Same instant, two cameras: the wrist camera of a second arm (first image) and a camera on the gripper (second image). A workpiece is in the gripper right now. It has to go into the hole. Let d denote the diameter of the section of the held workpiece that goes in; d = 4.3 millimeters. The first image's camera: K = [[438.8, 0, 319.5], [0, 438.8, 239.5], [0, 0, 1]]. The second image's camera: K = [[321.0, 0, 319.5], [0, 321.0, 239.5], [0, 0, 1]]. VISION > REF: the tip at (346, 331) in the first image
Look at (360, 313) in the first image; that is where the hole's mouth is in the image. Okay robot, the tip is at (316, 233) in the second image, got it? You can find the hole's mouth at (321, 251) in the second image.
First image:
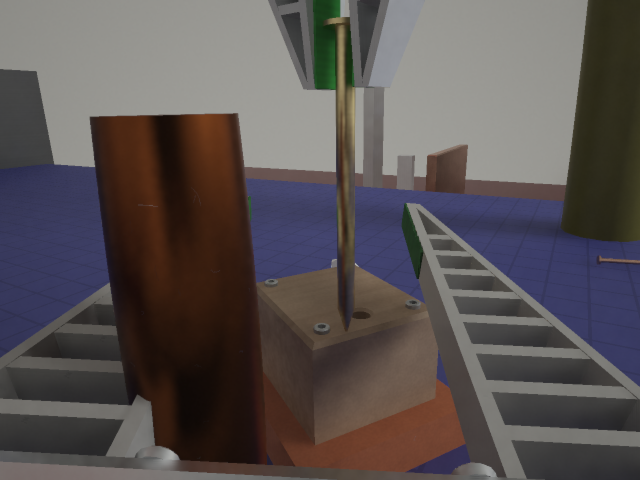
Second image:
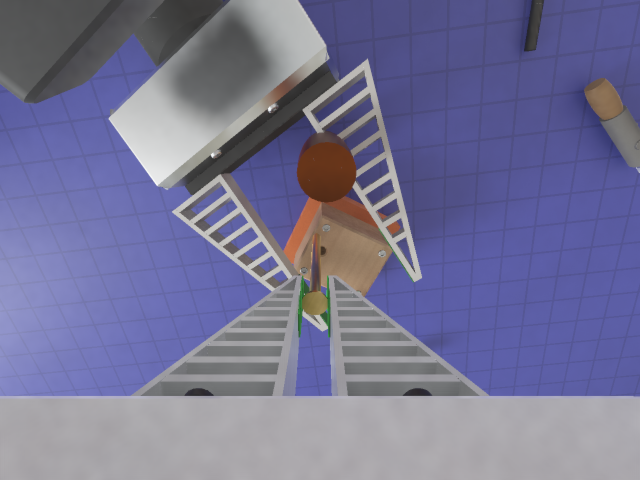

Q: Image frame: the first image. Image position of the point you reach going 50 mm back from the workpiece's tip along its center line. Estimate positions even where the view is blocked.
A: (345, 130)
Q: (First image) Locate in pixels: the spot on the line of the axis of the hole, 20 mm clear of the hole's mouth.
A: (361, 244)
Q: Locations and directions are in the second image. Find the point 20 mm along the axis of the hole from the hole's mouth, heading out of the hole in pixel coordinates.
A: (321, 266)
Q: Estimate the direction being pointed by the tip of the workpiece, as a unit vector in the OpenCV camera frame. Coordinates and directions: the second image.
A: [0.00, -0.36, 0.93]
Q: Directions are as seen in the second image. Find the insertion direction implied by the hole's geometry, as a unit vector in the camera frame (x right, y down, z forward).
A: [0.00, -0.36, 0.93]
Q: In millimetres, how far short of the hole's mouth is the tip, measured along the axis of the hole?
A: 0 mm
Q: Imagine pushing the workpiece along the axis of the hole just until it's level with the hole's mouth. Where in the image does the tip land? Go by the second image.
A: (316, 233)
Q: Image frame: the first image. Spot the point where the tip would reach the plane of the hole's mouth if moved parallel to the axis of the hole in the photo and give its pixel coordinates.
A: (346, 331)
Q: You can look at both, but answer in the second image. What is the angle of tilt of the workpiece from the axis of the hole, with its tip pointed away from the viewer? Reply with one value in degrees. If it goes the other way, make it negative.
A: 0
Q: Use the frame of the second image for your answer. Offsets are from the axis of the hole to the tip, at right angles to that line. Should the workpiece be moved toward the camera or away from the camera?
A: away from the camera
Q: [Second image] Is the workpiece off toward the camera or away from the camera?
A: toward the camera
